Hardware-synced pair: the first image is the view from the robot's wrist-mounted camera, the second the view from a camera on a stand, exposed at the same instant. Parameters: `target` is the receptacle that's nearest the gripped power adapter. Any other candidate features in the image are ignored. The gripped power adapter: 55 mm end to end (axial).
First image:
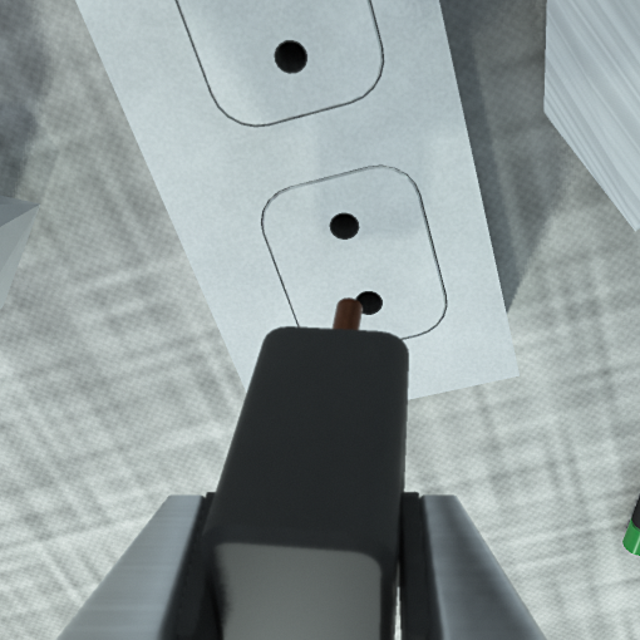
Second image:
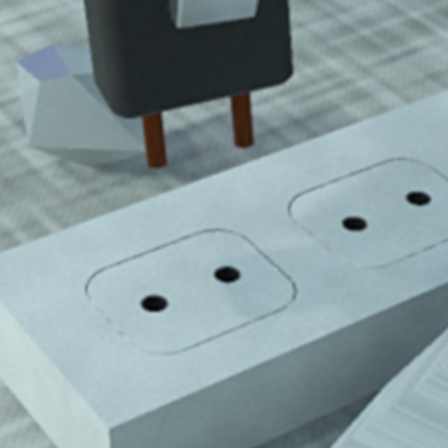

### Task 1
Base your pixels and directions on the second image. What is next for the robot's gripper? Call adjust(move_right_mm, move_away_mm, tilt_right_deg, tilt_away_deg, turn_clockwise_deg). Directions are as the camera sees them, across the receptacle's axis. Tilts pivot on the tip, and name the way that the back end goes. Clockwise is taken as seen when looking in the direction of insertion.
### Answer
adjust(-1.7, -1.4, 6, -4, -15)
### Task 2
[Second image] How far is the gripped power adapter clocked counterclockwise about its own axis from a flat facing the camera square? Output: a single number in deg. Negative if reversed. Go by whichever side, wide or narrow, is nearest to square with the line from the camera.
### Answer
15
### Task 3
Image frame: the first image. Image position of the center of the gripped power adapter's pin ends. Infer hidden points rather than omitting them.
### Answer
(350,351)
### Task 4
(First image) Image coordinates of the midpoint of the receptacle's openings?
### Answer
(356,265)
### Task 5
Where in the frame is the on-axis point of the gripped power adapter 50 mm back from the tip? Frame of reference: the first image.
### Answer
(307,608)
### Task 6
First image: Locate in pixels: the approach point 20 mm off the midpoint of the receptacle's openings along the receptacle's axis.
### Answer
(355,316)
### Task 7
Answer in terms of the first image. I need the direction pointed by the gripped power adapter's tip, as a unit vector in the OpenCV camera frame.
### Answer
[0.09, -0.58, 0.81]
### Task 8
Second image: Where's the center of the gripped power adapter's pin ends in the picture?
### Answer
(201,154)
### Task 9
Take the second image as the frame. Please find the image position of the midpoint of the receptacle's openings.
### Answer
(191,288)
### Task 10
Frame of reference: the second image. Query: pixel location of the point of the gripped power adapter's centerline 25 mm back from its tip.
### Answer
(190,48)
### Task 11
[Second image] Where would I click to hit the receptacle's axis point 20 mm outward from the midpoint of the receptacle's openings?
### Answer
(192,215)
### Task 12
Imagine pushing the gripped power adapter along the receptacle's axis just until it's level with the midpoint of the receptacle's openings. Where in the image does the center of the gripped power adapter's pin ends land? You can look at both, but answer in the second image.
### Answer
(199,285)
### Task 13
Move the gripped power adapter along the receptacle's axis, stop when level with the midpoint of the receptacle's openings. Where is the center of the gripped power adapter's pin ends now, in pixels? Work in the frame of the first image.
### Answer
(353,256)
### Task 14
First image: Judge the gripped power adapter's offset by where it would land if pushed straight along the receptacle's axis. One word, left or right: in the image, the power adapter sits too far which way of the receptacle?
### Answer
left
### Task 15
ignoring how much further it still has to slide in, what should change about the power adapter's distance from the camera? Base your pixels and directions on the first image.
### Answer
make it farther
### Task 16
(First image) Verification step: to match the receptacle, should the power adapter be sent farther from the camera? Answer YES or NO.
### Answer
YES
